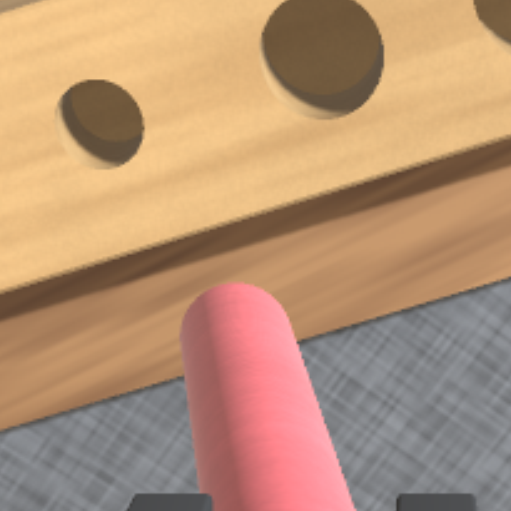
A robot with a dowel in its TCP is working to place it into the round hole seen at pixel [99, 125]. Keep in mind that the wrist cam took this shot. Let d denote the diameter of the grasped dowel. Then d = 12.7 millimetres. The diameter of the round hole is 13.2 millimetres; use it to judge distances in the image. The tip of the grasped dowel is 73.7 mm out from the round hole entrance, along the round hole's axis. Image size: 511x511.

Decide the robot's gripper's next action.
Swing the dowel's back end 6° left and 2° down in the image, pivoting on its tip. Move the dowel 2.3 cm left and 0.9 cm up in the image. Then push it straight in.
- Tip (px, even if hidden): (235, 335)
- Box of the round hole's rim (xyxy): [54, 79, 144, 169]
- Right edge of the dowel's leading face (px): (283, 333)
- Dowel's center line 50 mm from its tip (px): (272, 490)
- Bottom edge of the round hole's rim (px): (103, 169)
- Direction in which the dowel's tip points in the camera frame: [-0.19, -0.43, 0.88]
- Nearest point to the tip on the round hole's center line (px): (23, 262)
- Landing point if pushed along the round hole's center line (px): (256, 183)
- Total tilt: 7°
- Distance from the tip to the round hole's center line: 2.5 cm
